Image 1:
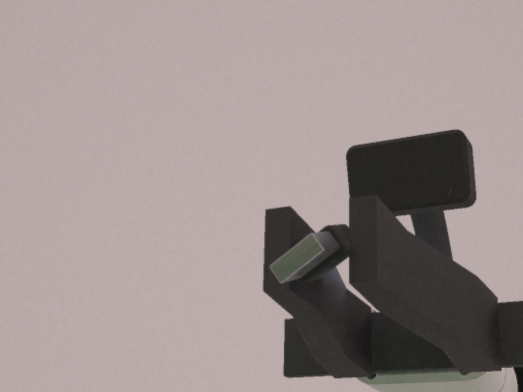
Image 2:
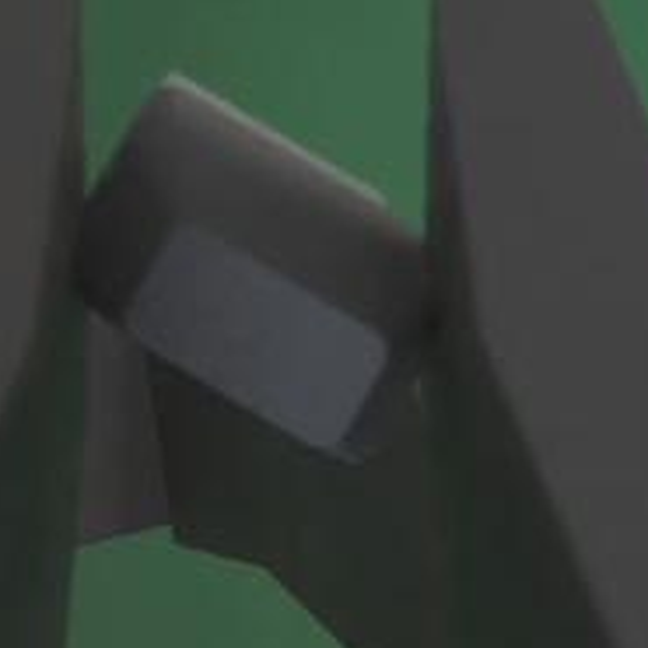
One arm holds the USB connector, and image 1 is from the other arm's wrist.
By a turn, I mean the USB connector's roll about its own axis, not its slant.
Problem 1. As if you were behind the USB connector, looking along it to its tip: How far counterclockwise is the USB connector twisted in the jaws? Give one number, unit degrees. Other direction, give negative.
-30
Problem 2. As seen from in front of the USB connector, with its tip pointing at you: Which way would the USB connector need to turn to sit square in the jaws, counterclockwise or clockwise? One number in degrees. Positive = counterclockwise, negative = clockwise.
-30
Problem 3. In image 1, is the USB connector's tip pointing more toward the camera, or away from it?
toward
